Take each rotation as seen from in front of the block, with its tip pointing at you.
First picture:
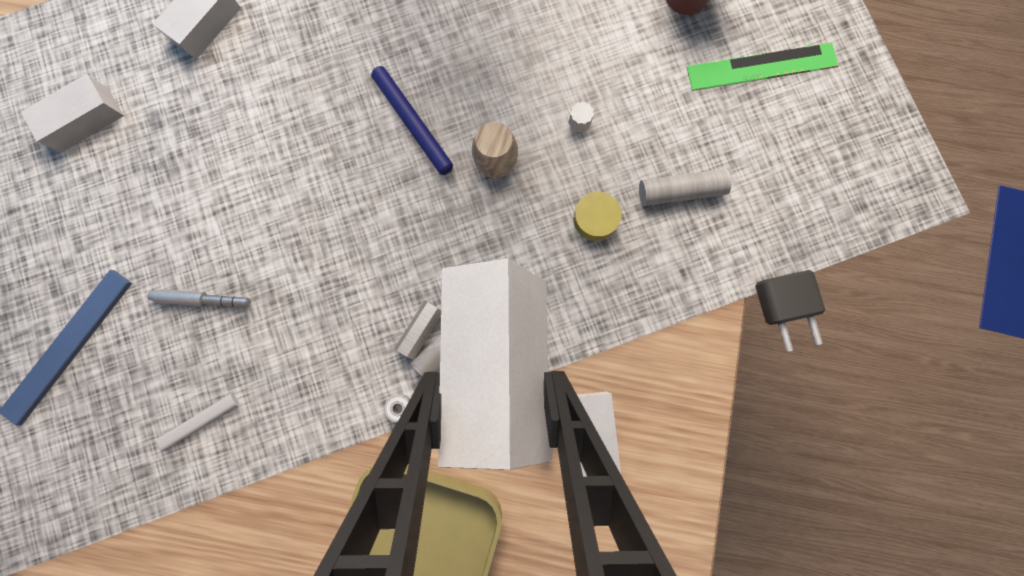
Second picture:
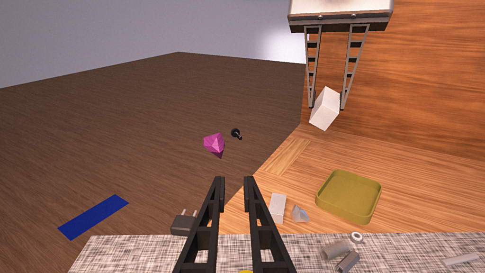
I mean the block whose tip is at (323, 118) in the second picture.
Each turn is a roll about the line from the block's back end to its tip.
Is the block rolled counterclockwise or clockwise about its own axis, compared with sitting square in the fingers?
clockwise
